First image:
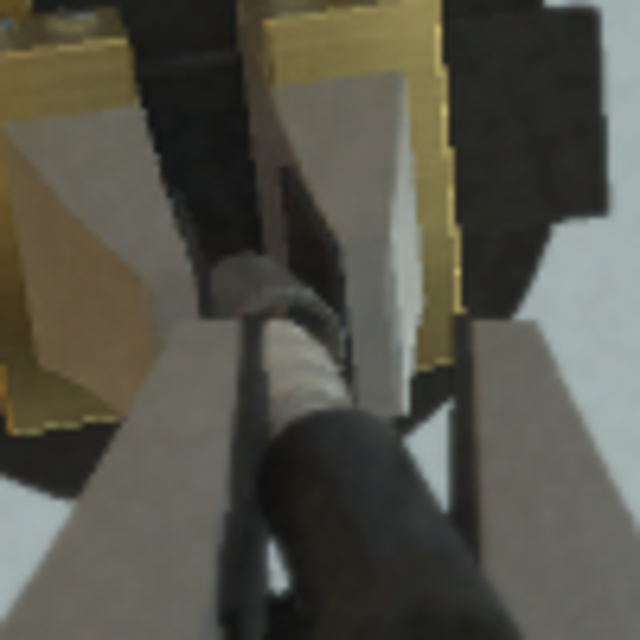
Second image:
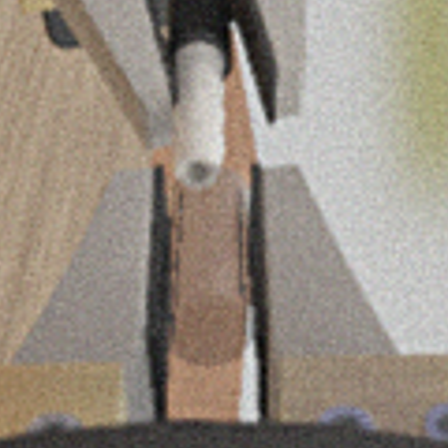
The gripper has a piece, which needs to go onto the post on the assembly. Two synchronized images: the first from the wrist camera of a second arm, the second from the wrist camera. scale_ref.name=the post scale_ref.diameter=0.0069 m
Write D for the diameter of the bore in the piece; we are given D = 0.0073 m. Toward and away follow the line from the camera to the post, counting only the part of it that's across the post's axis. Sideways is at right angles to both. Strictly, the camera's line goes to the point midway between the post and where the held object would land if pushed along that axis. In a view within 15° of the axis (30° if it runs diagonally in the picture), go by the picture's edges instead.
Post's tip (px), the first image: [275, 355]
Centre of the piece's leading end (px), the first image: [286, 349]
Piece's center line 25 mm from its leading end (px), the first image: [247, 305]
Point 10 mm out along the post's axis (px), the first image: [256, 314]
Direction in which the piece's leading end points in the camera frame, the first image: [0.20, 0.16, -0.97]
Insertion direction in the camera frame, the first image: [0.22, 0.32, -0.92]
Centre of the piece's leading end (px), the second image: [210, 197]
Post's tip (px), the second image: [197, 171]
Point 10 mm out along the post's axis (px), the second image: [196, 226]
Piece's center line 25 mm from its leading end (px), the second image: [208, 328]
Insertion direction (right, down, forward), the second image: [-0.02, -0.66, 0.75]
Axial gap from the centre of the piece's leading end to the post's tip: 7.8 mm
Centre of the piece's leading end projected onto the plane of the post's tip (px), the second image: [210, 156]
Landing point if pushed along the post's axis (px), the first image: [302, 383]
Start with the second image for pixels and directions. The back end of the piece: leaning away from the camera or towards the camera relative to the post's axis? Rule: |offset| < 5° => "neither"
Towards
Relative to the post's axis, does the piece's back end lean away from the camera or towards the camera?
Towards
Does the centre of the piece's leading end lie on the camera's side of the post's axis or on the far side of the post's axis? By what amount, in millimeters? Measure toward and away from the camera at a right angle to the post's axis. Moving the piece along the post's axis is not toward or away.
Camera's side, 2.6 mm
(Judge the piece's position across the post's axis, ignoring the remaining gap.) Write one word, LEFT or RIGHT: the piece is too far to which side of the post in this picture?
RIGHT
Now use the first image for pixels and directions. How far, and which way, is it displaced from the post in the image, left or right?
0.9 mm right
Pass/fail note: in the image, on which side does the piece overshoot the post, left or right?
Right
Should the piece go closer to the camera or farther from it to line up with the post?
Closer
